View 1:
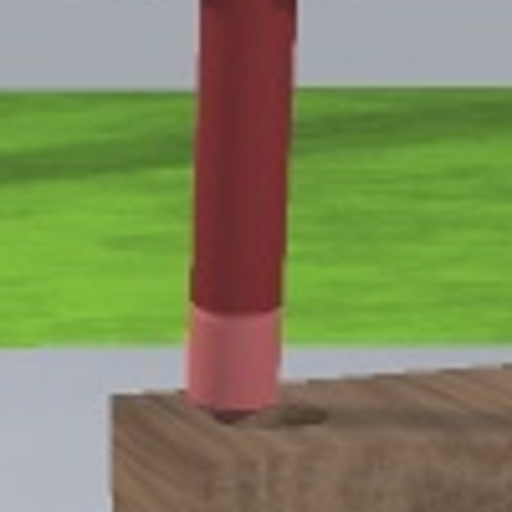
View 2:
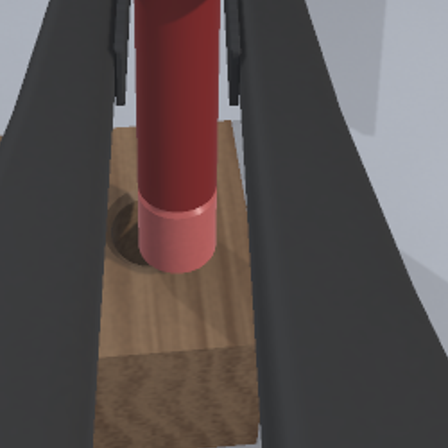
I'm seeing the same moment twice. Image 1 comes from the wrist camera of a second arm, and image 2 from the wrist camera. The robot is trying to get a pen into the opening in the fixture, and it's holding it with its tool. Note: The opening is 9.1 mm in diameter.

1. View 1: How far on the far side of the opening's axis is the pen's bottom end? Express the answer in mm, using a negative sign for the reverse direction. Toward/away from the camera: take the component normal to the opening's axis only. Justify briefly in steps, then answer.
View 1: leading end at x=232, y=404, opening at x=272, y=416
View 2: leading end at x=177, y=249, opening at x=150, y=227
Let g be the gap along the axis, d the offset away from view 1's camera, and s the offset to the right in view 1
s ≈ -3.7 mm
In view 1 it looks 1.2 mm out along the axis: 0.98 g + 0.2 d = 1.2
In view 2 it looks -2.3 mm out along the axis: 0.57 g - 0.8 d + 0.17 s = -2.3
Solving: g = 0.7 mm, d = 2.6 mm
Answer: 2.6
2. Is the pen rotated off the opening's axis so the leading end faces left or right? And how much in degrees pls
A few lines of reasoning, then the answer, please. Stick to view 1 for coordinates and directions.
Leading end at x=232, y=404
30 mm back along its center line: x=245, y=92
If it were straight, that would be at x=226, y=84
The difference has a component of 19.1 px right
At about 10.97 px/mm, that's 19.1 / 10.97 = 1.7 mm
Its back end leans asin(1.7 / 30) = 3° that way, so its leading end points left
Answer: left, 3 degrees
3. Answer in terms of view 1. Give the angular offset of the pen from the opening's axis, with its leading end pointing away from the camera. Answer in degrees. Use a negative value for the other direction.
8
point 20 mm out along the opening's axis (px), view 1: x=268, y=202
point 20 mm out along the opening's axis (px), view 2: x=152, y=114
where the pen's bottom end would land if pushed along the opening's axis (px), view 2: x=177, y=252
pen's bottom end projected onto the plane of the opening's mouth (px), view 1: x=232, y=411
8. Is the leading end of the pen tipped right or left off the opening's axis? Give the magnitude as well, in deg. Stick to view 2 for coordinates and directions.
right, 2 degrees
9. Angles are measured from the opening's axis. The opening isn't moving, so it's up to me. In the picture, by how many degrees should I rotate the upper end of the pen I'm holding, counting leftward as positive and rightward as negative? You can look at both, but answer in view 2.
-2°
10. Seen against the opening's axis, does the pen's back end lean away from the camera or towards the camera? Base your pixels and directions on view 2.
away
